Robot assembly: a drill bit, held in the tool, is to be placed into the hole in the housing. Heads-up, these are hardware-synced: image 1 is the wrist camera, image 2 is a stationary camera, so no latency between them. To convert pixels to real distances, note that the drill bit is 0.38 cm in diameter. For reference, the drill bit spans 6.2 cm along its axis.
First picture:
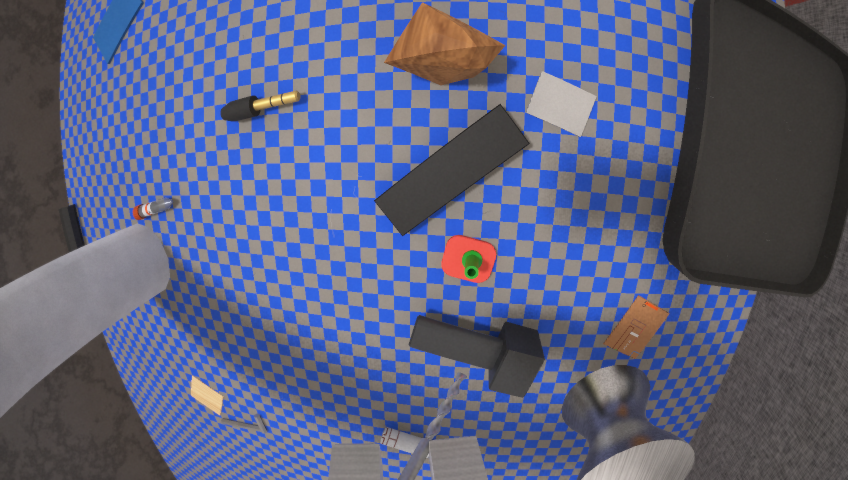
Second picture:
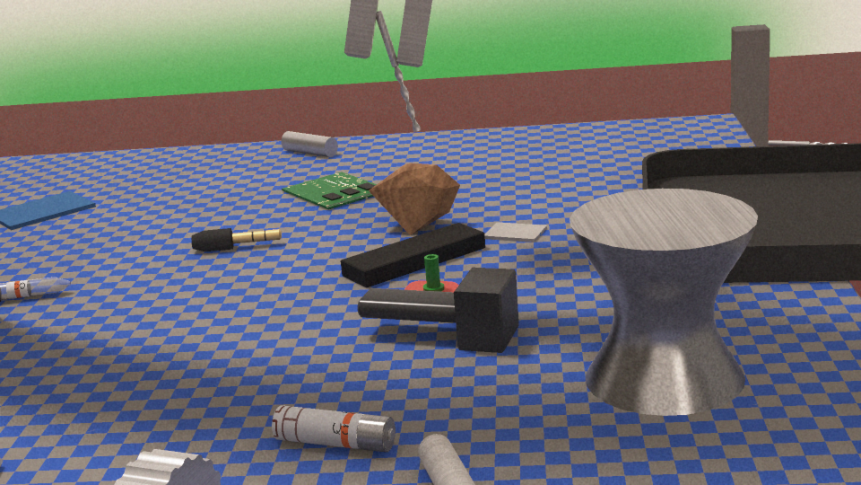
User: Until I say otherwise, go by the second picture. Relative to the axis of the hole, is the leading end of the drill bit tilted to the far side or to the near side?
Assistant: near side
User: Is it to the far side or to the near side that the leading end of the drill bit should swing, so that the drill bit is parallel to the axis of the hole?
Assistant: far side
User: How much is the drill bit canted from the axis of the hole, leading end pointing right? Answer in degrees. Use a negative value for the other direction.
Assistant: 13
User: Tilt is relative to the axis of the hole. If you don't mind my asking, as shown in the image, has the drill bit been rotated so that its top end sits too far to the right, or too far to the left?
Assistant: Its top end sits 13° too far to the left.
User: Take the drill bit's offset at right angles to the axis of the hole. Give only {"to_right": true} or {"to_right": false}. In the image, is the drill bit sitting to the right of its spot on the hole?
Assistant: {"to_right": false}
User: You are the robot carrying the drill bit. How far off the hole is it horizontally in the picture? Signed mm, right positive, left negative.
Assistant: -2 mm
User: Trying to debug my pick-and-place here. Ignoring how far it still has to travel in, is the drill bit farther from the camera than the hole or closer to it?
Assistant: Closer
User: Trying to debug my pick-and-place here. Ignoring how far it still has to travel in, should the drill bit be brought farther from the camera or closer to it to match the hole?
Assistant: Farther
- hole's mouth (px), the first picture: [471, 272]
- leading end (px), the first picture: [462, 375]
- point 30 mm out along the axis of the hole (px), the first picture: [470, 299]
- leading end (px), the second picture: [417, 131]
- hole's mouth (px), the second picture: [431, 256]
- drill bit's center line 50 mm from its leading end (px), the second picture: [385, 34]
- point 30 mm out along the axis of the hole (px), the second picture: [426, 202]
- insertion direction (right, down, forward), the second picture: [0.08, 0.94, 0.35]
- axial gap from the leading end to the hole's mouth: 0.071 m
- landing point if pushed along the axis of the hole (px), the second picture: [428, 263]
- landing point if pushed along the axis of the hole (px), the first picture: [468, 289]
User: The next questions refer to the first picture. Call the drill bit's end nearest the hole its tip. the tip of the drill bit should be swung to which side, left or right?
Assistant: left
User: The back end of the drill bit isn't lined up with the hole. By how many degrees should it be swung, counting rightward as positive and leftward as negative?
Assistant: +13°
